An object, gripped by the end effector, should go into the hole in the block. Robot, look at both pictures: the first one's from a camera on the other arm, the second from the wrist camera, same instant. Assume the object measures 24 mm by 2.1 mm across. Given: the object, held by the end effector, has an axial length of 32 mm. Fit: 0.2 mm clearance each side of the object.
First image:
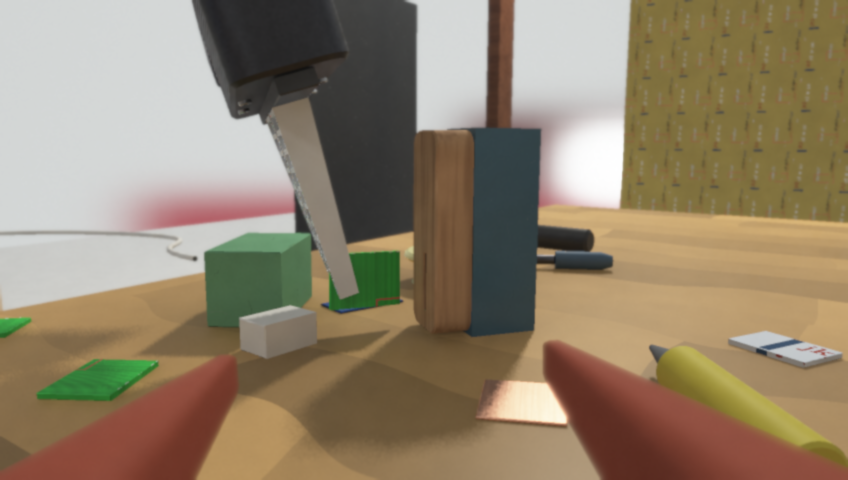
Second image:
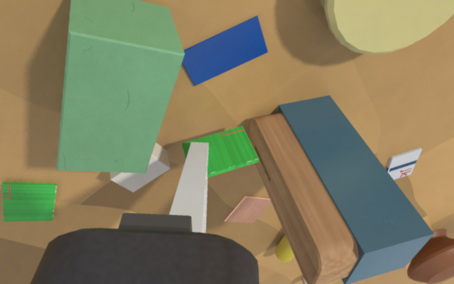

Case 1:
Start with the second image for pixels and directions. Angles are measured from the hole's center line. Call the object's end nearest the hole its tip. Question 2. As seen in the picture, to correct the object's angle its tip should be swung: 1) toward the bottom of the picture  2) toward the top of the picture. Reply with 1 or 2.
1
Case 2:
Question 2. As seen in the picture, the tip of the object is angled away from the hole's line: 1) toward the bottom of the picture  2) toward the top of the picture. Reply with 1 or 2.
2
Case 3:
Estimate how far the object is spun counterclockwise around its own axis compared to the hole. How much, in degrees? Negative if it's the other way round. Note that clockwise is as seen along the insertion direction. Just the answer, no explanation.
+2.7
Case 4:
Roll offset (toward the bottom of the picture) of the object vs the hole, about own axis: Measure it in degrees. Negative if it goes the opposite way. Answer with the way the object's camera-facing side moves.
-2.7
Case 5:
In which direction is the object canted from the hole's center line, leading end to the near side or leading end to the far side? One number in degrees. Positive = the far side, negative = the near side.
-3.5
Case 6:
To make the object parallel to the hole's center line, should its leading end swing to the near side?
No
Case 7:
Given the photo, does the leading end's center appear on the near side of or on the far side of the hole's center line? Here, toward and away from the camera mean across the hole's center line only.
Near side
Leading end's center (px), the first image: (399, 277)
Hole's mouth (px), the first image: (424, 281)
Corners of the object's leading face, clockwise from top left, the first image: (398, 250), (400, 250), (399, 304), (398, 303)
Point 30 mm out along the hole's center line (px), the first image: (356, 286)
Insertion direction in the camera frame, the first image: [0.94, -0.05, 0.34]
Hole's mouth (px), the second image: (261, 162)
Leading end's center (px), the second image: (250, 142)
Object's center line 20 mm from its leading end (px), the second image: (210, 154)
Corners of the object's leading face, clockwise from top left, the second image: (242, 125), (258, 158), (259, 161), (242, 128)
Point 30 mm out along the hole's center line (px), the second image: (205, 174)
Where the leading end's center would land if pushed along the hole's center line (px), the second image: (263, 140)
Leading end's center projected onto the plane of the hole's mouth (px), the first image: (413, 276)
